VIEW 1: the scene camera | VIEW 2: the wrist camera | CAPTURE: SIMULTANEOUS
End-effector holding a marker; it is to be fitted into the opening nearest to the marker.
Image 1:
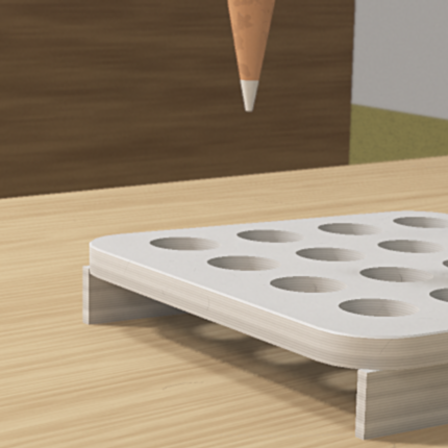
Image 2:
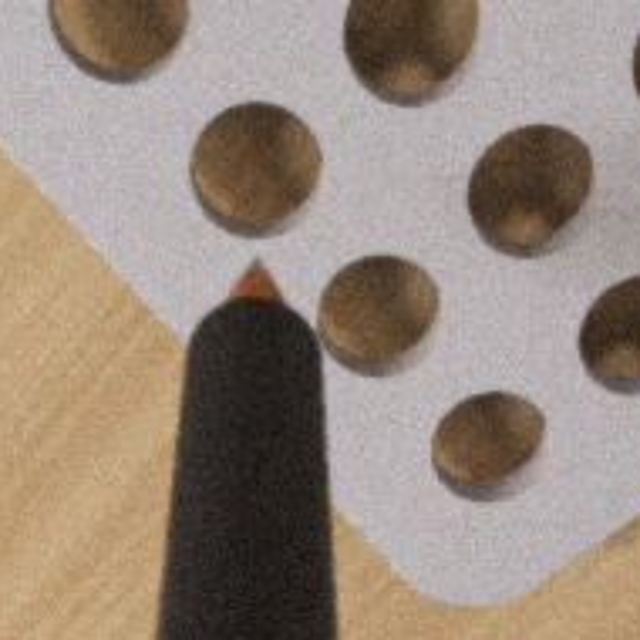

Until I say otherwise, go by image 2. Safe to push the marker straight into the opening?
Yes. It's lined up and straight, so slide it straight in.

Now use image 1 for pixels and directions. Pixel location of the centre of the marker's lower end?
(249, 110)

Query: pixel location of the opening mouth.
(244, 263)

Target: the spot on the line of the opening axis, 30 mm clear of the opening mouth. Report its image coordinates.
(247, 145)

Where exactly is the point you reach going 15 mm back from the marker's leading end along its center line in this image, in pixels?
(250, 49)

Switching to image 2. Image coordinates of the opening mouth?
(256, 172)

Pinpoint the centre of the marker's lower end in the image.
(256, 263)

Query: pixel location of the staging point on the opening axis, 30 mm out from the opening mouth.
(256, 248)

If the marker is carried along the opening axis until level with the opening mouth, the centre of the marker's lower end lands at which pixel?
(257, 163)

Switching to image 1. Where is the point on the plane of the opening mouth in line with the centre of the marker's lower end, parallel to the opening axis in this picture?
(245, 262)
